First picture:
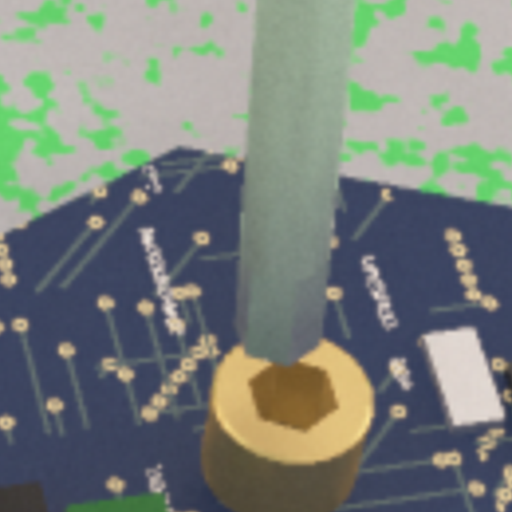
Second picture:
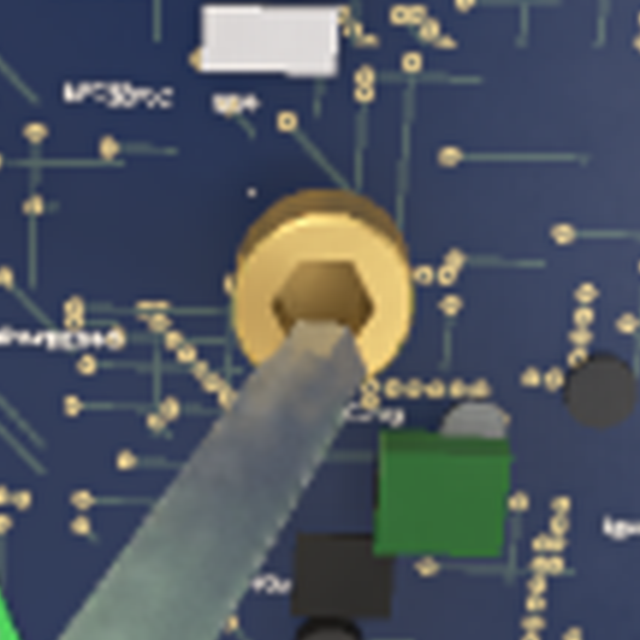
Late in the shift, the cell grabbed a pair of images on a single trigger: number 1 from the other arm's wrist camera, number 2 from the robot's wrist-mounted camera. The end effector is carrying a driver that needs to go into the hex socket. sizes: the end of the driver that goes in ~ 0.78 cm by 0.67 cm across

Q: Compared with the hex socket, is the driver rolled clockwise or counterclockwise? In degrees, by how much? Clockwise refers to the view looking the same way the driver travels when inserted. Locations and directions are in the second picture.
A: 1° clockwise

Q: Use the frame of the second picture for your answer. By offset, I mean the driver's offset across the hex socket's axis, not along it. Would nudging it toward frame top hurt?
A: No

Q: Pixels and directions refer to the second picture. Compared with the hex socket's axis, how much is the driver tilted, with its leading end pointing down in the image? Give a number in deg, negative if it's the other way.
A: -1

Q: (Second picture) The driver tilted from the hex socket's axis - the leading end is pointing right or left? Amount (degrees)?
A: 11° right

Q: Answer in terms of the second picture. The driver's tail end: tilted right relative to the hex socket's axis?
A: no
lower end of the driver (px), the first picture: [277, 340]
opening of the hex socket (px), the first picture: [293, 394]
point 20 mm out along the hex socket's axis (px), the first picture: [323, 248]
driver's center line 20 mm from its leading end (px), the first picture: [292, 155]
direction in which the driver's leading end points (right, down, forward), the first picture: [-0.01, 0.64, 0.76]
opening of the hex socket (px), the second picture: [323, 307]
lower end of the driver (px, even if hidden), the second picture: [320, 364]
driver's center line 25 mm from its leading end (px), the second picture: [257, 460]
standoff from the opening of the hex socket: 8.1 mm
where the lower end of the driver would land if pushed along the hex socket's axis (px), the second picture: [319, 337]
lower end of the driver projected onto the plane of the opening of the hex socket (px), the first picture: [266, 396]

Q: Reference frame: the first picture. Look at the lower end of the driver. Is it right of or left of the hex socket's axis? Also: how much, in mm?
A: 2.3 mm left

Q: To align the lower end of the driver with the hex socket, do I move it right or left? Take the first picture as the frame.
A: right
